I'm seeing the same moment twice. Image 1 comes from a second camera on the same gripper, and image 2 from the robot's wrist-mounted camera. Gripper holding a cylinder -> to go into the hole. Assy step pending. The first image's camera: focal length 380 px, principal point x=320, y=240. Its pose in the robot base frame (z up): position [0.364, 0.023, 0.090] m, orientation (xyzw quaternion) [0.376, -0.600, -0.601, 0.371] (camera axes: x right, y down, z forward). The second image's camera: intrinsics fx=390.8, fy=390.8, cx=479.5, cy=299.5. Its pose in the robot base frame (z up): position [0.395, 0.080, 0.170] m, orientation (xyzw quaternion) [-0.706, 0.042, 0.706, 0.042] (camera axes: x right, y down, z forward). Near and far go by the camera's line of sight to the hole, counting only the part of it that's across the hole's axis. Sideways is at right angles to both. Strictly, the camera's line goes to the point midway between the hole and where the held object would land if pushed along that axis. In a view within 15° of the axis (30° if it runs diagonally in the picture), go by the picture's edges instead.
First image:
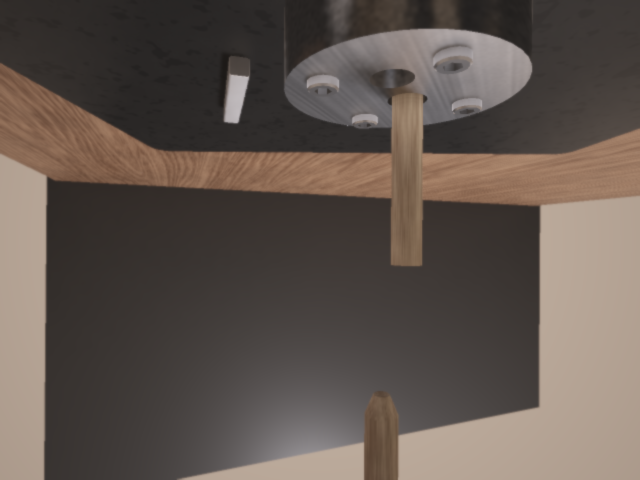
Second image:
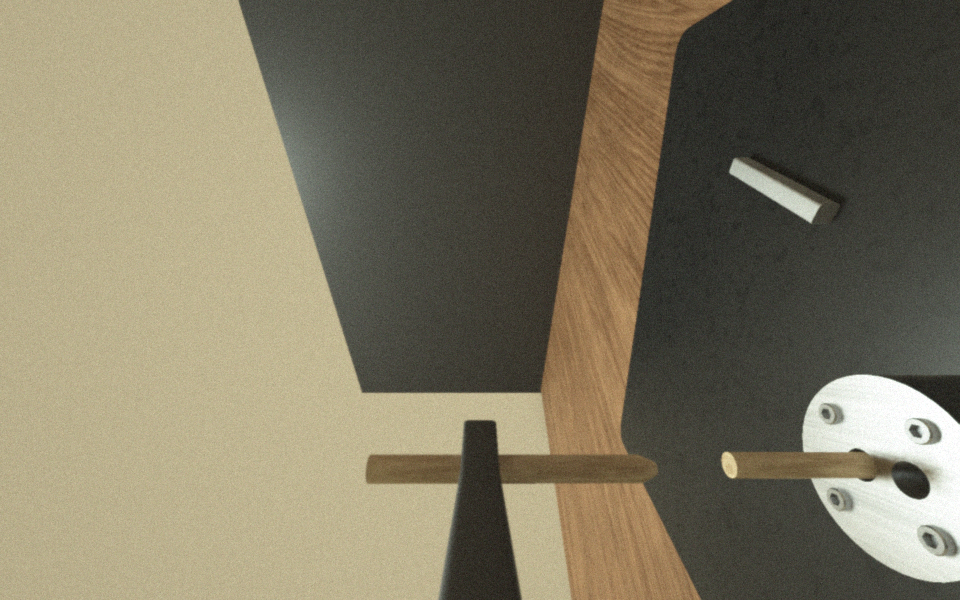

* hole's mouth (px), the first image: x=392, y=79
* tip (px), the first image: x=381, y=394
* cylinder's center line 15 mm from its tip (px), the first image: x=381, y=464
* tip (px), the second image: x=654, y=468
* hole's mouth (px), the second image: x=910, y=480
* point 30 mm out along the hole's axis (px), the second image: x=797, y=480
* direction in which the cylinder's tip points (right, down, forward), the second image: [1.00, 0.00, 0.00]
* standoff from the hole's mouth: 66.9 mm
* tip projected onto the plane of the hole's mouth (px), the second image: x=901, y=468
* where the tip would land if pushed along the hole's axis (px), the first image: x=383, y=84
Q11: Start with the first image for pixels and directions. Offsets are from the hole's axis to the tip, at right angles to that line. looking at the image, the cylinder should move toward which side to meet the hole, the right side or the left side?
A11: the right side
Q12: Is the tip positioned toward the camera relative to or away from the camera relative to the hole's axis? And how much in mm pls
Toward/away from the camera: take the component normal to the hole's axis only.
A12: away, 2.4 mm
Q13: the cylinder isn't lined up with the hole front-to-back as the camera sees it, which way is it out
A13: back, away from the camera
